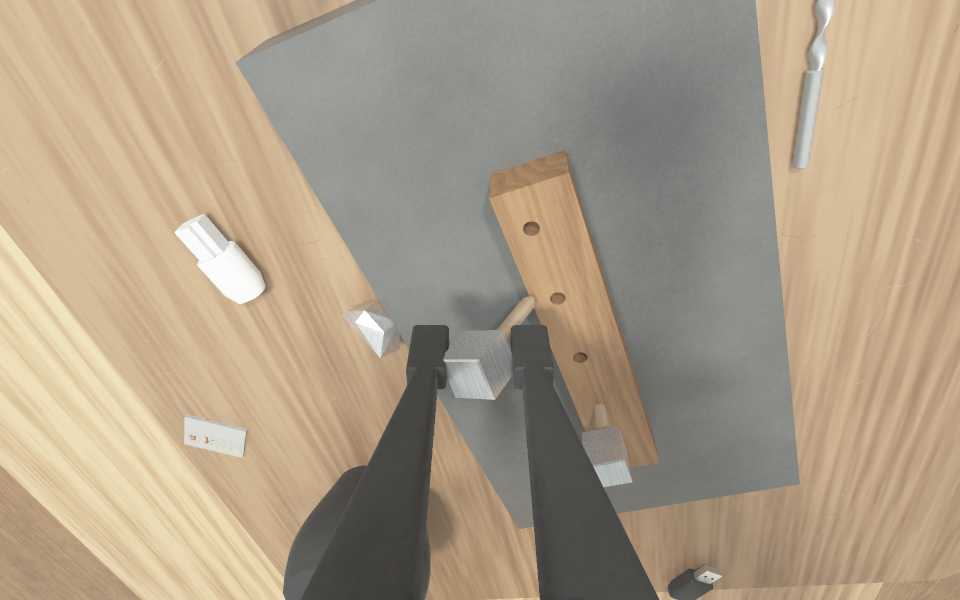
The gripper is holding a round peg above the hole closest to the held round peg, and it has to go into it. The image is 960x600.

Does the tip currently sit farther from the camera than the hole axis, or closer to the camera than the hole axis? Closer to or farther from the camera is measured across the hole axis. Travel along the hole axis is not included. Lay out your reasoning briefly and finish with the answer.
Tip at (531, 299), hole at (557, 298)
Gap along the axis ≈ 2.2 mm
Pushed straight in, it lands at (531, 295)
Its miss has a component of 4.9 px closer to the camera
Scale that way ≈ 2.39 px/mm
Offset = 4.9 / 2.39 = 2.1 mm
Answer: Closer

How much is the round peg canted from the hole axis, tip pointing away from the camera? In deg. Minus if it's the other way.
6

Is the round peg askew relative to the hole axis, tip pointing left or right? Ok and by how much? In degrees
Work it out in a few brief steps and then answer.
Tip at (531, 299)
30 mm back along its center line: (489, 350)
If it were straight, that would be at (532, 362)
The difference has a component of 42.5 px left
At about 3.44 px/mm, that's 42.5 / 3.44 = 12.4 mm
Its back end leans asin(12.4 / 30) = 24° that way, so its tip points right
Answer: 24 deg right
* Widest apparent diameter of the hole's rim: 16 px
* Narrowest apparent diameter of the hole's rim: 12 px
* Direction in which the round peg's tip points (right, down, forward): [0.47, -0.50, 0.73]
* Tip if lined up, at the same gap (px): (558, 302)
